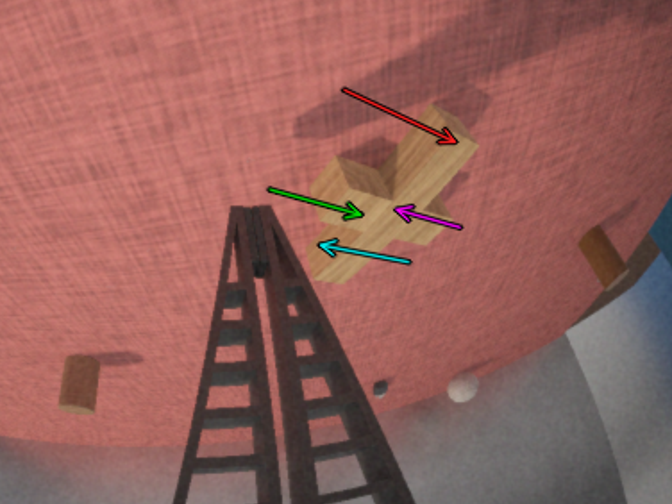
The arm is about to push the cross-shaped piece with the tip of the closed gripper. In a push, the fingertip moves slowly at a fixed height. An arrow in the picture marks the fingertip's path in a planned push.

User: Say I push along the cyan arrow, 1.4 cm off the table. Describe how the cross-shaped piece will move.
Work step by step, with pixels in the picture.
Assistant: The push goes from (409, 262) to (320, 245).
In the picture, it goes mostly left.
The center of mass is at (386, 205). Projected to the push's height, it's at (390, 213).
The push's line passes below the center of mass.
Pushing left, below the center of mass, turns it clockwise.
Answer: It slides, and turns clockwise by about 40° (seen from above).
